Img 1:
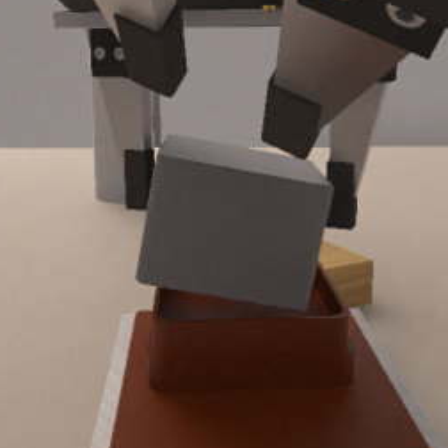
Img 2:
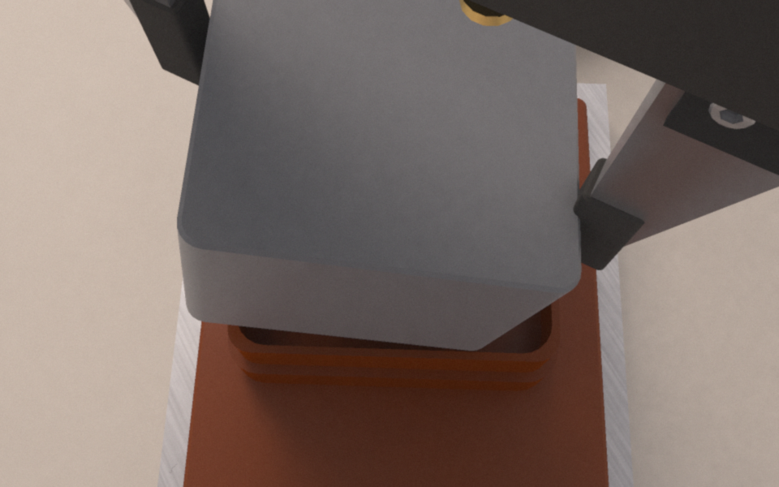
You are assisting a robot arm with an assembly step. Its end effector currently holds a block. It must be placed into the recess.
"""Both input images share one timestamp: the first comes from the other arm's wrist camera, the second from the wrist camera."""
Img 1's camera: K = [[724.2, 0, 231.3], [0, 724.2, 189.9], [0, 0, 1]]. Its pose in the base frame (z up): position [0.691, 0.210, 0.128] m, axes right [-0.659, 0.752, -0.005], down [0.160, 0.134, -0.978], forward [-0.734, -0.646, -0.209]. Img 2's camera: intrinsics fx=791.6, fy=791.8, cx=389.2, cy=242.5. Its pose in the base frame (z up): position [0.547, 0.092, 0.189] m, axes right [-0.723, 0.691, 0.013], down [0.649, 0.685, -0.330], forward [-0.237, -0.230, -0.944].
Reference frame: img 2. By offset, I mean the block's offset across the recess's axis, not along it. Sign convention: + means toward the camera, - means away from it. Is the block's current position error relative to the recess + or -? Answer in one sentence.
The error is +.

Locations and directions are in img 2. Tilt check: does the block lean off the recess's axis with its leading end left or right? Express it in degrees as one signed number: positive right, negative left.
-11

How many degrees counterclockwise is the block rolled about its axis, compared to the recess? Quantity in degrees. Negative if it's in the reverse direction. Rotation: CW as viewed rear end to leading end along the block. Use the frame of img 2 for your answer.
-2

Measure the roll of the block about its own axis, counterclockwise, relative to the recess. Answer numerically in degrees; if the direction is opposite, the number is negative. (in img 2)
-2

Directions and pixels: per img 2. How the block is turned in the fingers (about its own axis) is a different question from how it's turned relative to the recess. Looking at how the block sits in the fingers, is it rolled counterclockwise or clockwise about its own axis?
Counterclockwise

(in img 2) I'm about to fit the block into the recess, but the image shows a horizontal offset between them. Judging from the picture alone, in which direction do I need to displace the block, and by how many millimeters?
Right, 9.0 mm.

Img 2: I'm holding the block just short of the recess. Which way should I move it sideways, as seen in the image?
Right.

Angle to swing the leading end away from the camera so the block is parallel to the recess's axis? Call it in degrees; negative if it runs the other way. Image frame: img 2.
0
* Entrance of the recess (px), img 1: [245, 286]
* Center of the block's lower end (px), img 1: [220, 271]
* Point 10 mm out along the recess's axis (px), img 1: [245, 259]
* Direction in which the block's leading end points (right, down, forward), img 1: [-0.19, 0.96, 0.19]
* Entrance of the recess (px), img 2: [397, 201]
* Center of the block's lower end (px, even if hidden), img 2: [352, 195]
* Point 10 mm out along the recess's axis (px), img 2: [399, 181]
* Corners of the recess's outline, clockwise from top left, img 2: [260, 65], [542, 75], [553, 354], [233, 344]
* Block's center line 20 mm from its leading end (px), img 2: [371, 151]
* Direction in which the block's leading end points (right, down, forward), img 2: [-0.21, 0.33, 0.92]
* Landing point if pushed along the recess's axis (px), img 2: [353, 207]
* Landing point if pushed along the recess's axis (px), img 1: [220, 288]
